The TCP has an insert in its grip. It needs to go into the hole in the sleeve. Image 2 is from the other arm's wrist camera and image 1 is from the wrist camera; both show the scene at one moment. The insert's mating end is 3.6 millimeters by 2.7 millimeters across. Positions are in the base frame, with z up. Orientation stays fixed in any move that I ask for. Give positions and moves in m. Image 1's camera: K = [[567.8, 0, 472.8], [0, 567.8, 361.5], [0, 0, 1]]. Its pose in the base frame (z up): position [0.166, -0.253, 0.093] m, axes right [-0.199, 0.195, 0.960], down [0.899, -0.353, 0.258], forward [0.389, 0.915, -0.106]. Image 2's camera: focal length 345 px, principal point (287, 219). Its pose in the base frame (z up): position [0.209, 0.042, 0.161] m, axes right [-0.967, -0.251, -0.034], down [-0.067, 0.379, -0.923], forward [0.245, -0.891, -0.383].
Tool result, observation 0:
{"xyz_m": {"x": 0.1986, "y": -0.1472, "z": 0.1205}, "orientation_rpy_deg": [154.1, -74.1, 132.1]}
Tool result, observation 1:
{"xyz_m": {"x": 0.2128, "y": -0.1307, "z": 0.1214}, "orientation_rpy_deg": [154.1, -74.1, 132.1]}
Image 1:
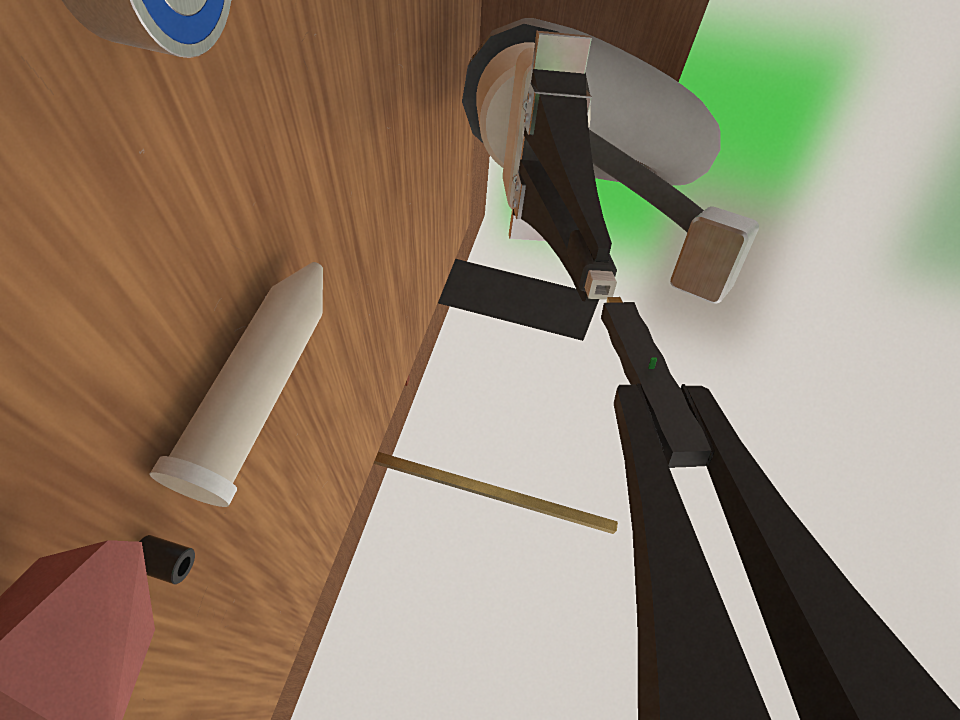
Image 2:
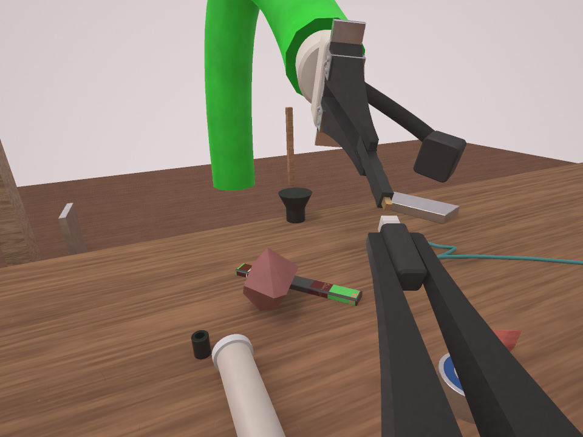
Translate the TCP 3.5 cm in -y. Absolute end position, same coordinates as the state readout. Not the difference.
{"x": 0.2128, "y": -0.1657, "z": 0.1214}

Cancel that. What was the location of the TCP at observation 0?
{"x": 0.1986, "y": -0.1472, "z": 0.1205}

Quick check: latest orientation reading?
[154.1, -74.1, 132.1]

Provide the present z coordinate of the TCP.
0.1214 m
